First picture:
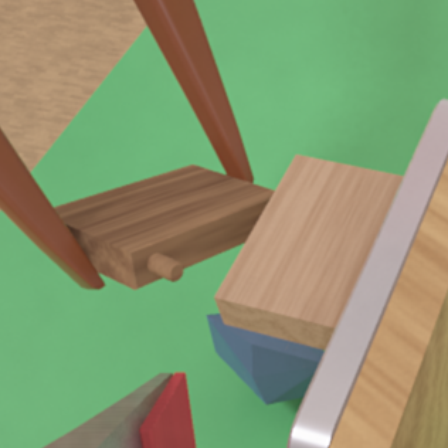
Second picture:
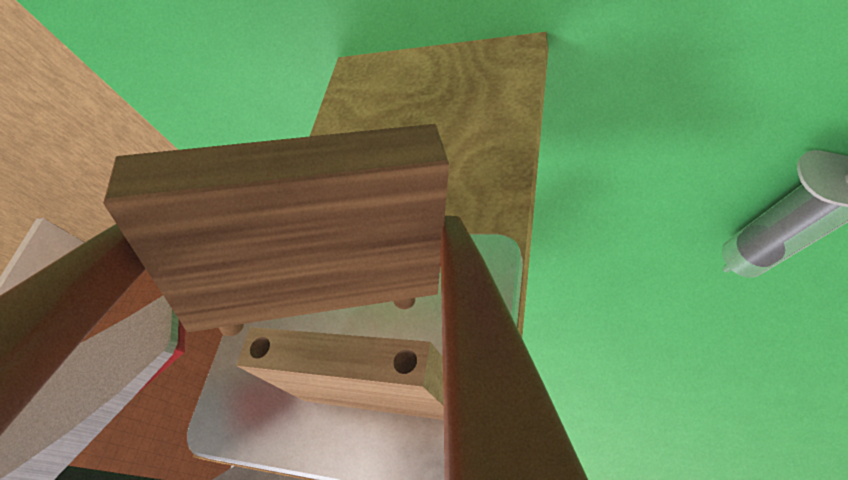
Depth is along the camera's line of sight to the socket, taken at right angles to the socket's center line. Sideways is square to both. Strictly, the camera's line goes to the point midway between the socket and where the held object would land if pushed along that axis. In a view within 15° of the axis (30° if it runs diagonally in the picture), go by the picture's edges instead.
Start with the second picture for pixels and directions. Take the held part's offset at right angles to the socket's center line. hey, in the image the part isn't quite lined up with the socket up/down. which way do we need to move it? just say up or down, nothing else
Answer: down
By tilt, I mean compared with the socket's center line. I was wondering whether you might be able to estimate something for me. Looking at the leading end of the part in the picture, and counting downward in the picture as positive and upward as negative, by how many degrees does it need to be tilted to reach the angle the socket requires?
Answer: -18°
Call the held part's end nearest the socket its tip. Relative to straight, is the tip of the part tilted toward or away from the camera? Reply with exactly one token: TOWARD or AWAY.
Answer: AWAY
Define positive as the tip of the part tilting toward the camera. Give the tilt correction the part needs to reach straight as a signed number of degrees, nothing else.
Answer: 9
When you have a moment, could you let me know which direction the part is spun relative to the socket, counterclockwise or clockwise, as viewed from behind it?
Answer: Counterclockwise
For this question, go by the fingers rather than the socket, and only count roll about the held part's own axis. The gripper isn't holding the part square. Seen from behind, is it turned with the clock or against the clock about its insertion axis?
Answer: It's turned against the clock.
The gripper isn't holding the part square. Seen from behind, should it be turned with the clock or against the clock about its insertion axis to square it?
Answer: It should be turned with the clock.
